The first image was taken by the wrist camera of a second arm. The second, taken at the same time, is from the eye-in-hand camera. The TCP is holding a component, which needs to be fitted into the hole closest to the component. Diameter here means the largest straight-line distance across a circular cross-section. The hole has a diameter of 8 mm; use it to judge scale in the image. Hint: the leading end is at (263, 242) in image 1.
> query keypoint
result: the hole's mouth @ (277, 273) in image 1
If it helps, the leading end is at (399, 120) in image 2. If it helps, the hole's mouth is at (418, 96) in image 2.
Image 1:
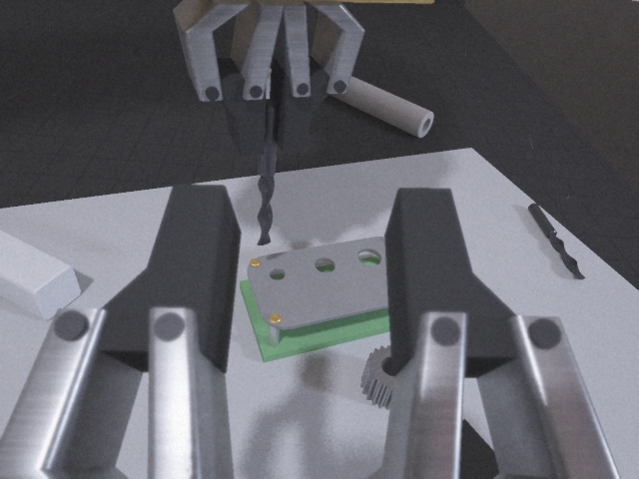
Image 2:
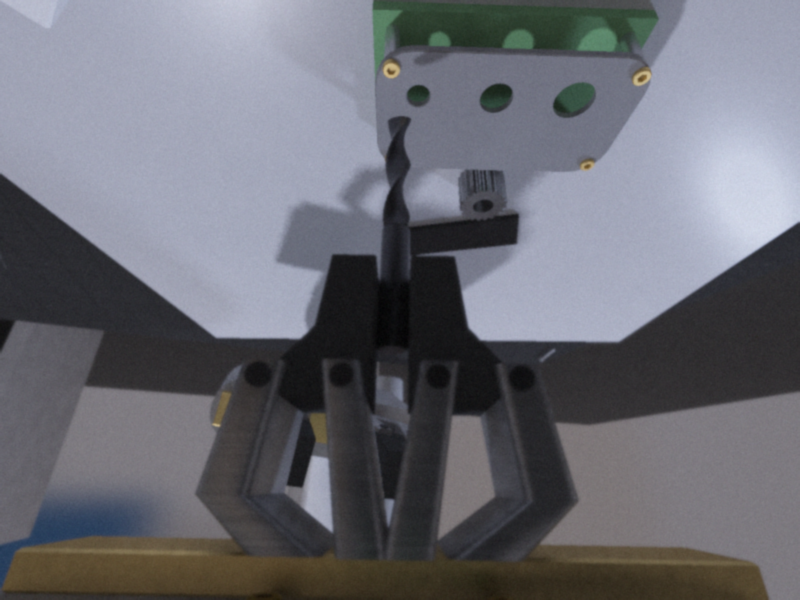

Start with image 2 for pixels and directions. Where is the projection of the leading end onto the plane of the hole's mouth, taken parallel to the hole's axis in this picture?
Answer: (400, 81)

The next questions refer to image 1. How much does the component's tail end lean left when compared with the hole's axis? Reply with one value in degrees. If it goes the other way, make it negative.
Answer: 0

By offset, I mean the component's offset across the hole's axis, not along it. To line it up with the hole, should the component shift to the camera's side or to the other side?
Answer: the camera's side

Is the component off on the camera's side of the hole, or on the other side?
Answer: the other side

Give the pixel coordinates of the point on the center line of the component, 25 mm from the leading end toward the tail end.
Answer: (265, 202)

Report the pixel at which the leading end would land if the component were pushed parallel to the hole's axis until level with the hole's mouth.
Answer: (262, 268)

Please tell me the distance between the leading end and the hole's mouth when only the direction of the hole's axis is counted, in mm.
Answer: 18.2

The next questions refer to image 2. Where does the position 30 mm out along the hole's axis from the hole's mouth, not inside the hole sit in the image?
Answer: (418, 163)

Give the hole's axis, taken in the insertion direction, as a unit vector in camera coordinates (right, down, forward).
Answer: [0.02, -0.90, 0.43]

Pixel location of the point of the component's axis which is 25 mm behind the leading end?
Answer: (397, 184)

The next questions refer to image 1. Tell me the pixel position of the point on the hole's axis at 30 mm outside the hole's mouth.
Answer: (280, 229)

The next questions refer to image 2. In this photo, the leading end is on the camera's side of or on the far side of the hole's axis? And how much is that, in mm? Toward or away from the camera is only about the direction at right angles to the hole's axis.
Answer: 5.5 mm to the camera's side

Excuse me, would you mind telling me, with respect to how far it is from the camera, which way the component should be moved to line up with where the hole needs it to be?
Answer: Farther from the camera
